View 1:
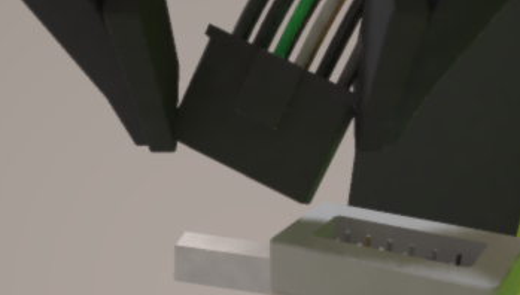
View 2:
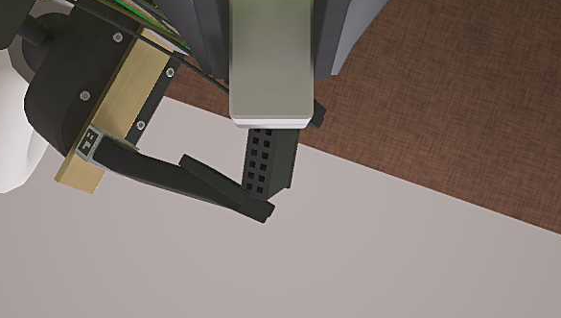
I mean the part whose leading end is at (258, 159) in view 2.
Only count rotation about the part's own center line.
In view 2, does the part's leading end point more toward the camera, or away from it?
Toward
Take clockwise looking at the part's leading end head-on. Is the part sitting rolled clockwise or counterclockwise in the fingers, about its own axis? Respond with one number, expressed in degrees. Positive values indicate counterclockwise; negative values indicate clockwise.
12
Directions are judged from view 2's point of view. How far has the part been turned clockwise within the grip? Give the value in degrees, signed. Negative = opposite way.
-12
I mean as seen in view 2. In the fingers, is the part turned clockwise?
No
